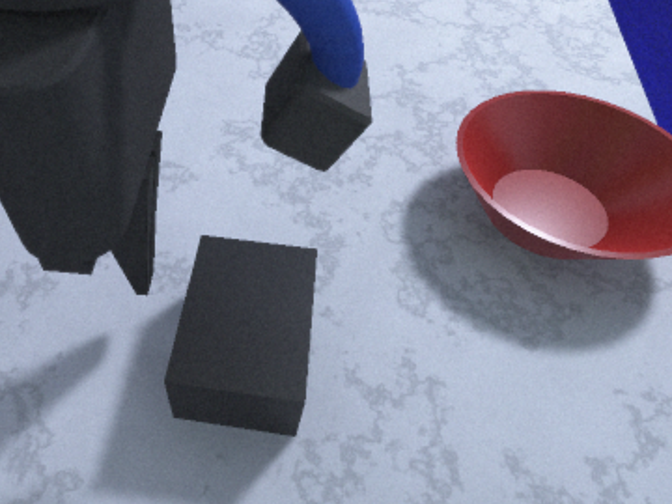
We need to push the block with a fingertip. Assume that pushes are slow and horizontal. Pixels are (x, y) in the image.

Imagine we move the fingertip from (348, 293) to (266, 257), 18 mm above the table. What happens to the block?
It slides, and turns counterclockwise by about 30° (seen from above).

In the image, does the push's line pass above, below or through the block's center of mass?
Above it

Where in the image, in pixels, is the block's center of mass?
(246, 331)
